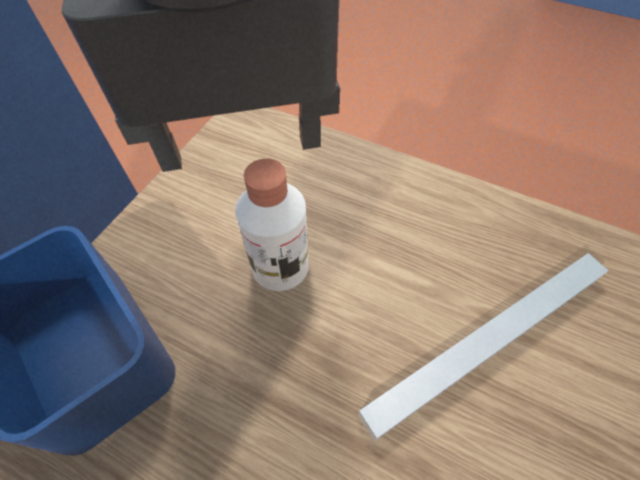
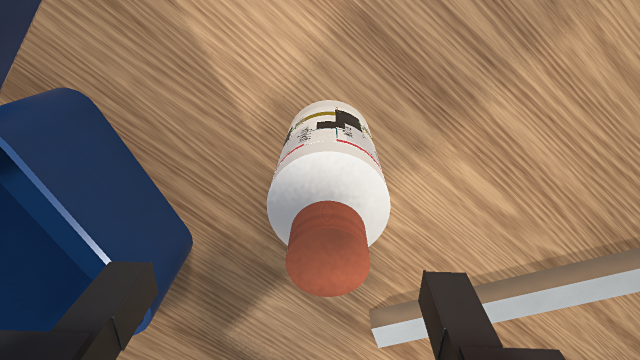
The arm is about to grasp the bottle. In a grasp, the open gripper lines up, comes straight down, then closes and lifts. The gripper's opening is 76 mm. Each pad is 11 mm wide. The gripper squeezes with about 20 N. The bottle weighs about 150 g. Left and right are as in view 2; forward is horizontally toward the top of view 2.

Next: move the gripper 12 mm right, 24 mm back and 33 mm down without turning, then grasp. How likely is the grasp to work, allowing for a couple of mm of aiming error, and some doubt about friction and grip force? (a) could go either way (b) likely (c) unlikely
c

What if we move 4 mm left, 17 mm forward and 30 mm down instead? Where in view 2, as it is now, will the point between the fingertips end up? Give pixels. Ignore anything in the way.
[282, 183]

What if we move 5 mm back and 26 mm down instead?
[295, 244]

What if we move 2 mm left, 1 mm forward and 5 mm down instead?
[281, 265]
